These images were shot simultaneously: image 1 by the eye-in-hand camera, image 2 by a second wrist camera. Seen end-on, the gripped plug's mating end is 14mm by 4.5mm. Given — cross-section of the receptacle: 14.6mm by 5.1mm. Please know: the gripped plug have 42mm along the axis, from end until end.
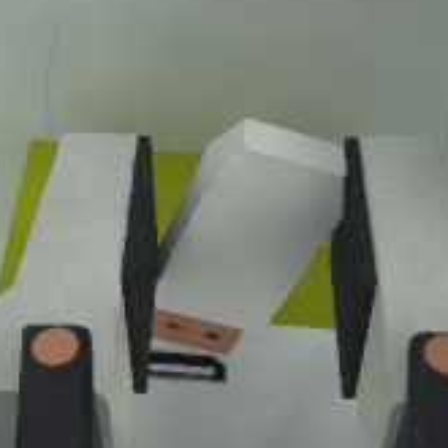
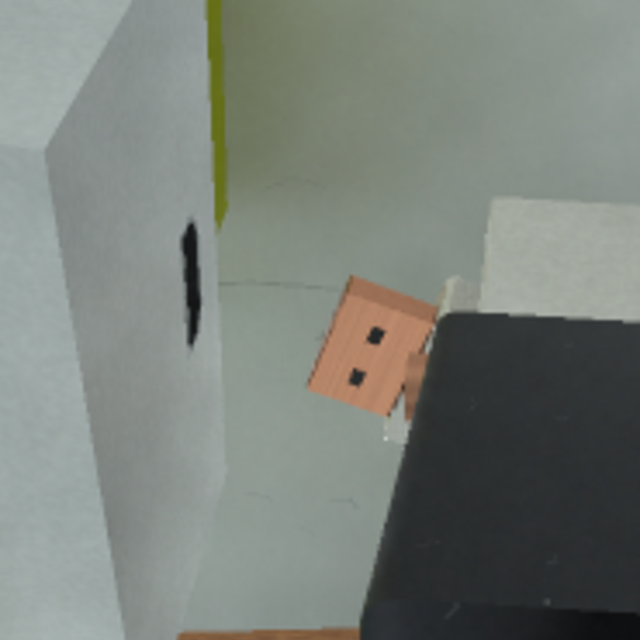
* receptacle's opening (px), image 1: [181, 366]
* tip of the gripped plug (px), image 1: [184, 334]
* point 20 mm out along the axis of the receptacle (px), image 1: [192, 290]
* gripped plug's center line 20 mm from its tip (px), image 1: [231, 255]
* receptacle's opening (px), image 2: [192, 283]
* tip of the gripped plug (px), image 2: [328, 327]
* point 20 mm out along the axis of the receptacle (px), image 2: [389, 312]
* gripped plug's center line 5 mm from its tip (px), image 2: [376, 344]
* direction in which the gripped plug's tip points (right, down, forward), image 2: [-0.92, -0.32, -0.23]
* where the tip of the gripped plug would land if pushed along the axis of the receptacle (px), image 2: [181, 306]
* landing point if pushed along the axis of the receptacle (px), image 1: [177, 387]
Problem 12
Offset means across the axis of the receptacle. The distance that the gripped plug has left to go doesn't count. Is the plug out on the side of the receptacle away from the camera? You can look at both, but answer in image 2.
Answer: No
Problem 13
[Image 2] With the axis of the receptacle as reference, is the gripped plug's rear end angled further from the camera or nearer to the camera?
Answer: further
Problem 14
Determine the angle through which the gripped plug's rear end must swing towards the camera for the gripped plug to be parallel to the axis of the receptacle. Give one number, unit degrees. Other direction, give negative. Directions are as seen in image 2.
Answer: 9
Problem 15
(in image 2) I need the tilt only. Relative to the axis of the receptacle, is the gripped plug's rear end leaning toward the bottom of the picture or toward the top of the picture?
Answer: down
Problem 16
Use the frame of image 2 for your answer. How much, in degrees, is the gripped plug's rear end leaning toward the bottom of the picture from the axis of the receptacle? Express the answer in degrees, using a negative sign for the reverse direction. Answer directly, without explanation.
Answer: 11
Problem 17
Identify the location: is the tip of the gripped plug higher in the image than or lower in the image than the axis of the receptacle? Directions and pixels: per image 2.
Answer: lower
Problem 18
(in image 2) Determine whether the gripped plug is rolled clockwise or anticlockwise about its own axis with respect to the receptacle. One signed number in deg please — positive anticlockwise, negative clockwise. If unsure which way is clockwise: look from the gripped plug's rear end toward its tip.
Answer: 0
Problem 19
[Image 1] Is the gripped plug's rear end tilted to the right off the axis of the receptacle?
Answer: yes
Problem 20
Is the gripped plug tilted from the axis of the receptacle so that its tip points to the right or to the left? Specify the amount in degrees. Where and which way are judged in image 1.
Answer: left, 14°
